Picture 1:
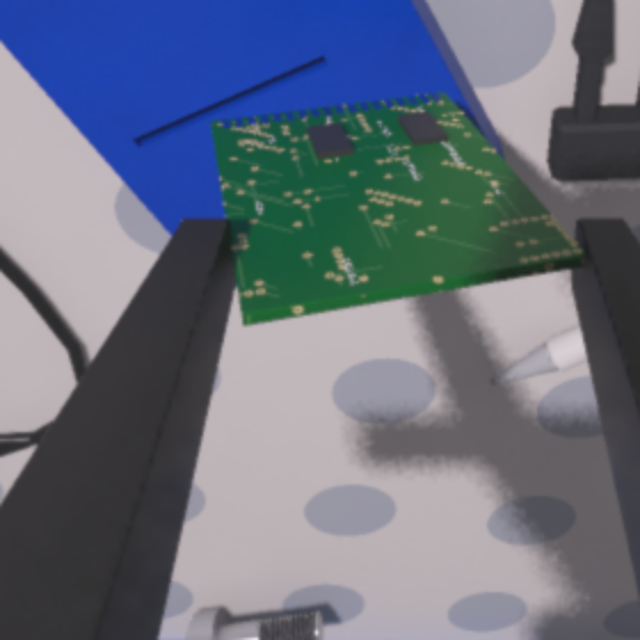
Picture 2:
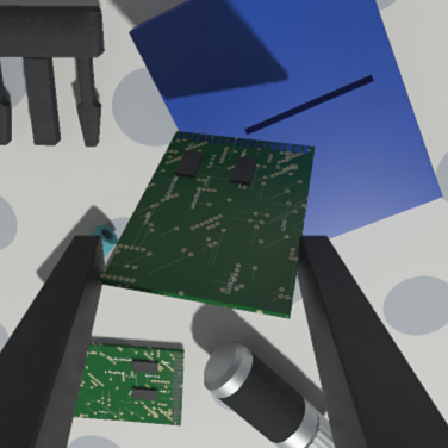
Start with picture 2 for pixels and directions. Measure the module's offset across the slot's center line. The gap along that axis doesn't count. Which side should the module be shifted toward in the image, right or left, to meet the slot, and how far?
Right, 19.5 mm
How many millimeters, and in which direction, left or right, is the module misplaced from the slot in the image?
19.5 mm, left
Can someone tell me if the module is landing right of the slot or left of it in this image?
It's landing left of it.
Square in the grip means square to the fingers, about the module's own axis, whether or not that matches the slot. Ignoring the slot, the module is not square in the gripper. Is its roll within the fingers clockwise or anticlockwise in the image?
Anticlockwise
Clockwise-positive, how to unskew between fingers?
+2°
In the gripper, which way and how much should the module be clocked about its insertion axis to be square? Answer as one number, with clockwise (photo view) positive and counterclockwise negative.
2°
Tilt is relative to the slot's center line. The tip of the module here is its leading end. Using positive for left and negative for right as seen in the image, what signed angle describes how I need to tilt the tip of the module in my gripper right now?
15°
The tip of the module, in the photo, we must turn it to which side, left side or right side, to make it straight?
left
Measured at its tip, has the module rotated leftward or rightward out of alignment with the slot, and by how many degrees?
Rightward, 15°
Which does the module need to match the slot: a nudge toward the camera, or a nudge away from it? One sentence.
It needs a nudge toward the camera.
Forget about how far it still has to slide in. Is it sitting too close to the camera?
No
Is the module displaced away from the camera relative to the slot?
Yes
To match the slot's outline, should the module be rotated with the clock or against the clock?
against
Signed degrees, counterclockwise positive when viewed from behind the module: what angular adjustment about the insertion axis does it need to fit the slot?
+26
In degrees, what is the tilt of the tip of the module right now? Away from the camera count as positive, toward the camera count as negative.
-11°
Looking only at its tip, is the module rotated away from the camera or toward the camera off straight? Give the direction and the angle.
Toward the camera, 11°
